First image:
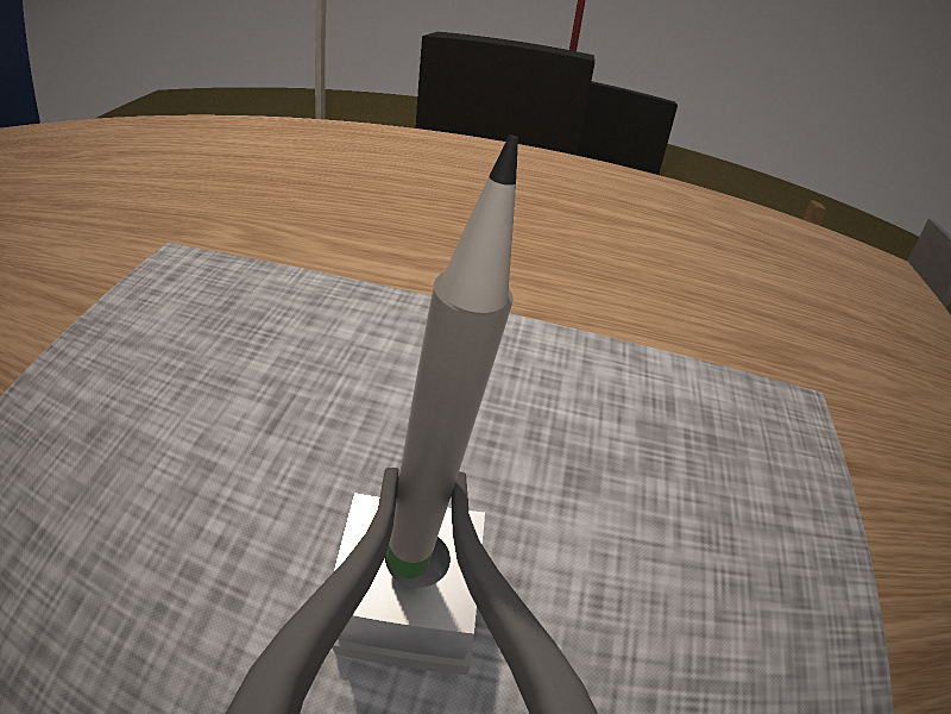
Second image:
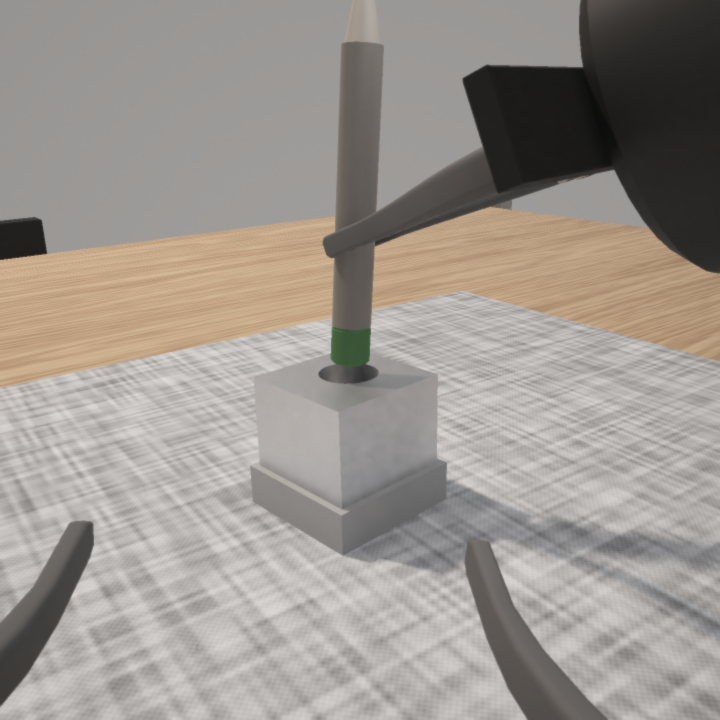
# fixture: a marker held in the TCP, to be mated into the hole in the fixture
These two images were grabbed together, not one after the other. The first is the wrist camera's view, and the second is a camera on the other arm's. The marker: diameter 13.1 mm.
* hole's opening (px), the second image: (348, 372)
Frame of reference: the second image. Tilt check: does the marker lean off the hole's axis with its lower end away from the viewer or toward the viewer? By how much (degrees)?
toward, 4°
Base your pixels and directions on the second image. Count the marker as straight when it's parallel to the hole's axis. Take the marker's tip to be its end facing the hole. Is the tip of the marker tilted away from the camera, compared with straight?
No
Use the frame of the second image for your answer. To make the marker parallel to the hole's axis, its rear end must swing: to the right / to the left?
left
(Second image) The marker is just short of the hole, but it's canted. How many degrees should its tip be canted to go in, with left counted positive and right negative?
-4°
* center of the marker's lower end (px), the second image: (350, 362)
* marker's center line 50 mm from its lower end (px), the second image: (356, 210)
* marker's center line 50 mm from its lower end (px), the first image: (429, 468)
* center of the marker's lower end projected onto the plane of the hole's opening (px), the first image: (407, 567)
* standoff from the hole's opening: 5.5 mm
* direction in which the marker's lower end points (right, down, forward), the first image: [-0.21, 0.73, 0.65]
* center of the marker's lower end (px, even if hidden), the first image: (407, 560)
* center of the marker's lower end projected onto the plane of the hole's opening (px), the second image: (350, 377)
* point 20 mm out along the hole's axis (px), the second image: (346, 316)
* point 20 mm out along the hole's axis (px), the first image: (418, 528)
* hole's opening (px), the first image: (417, 558)
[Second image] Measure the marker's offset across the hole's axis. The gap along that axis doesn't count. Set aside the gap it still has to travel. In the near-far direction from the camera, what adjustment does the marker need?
Move it farther from the camera.
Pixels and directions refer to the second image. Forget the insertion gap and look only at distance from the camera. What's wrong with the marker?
Too close to the camera.
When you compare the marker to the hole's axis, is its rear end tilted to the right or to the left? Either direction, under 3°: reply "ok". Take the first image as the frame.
right
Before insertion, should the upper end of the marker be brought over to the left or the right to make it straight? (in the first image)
left
